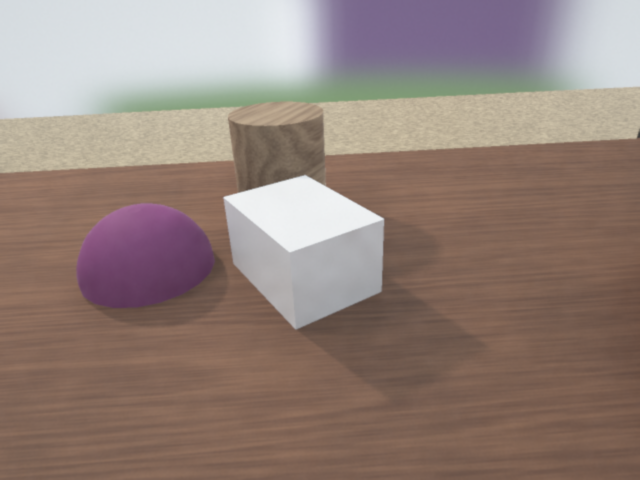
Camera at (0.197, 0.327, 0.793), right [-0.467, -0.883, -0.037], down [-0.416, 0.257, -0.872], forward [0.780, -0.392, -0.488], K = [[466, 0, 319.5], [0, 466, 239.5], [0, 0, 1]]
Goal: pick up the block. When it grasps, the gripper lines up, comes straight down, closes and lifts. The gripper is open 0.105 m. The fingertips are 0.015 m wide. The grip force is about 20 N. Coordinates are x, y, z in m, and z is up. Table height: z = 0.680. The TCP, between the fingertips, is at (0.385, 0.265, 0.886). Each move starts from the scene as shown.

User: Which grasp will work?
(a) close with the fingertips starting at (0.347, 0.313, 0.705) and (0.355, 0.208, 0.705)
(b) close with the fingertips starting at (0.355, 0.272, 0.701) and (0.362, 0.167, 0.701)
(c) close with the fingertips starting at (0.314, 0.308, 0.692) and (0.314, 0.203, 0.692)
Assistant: (a)

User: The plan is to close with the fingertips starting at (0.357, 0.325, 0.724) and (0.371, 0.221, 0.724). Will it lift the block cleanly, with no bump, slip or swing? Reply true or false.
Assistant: false

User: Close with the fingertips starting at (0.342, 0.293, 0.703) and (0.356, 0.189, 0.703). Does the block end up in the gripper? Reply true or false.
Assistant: true

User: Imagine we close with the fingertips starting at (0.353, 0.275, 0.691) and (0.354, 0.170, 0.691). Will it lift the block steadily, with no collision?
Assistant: No.

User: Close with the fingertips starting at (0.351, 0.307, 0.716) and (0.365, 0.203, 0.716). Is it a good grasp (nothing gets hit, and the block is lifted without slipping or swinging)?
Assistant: No.

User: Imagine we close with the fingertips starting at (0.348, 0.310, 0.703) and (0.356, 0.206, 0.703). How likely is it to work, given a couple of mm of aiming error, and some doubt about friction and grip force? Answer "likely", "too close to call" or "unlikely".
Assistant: likely

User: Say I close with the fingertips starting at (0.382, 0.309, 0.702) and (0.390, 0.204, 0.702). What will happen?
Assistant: A finger hits the dome on the way in.
